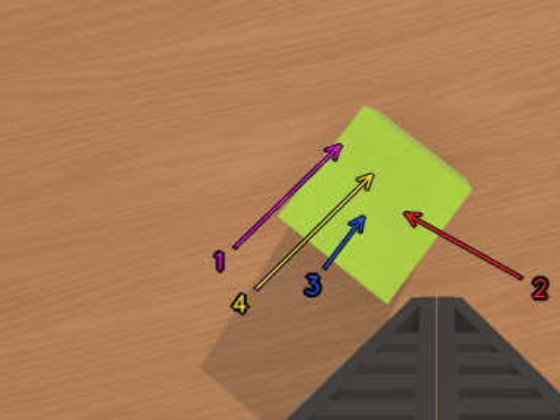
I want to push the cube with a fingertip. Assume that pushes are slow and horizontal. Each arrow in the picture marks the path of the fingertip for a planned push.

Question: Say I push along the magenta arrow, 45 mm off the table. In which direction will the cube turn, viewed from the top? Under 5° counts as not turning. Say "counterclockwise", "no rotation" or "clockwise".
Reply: clockwise
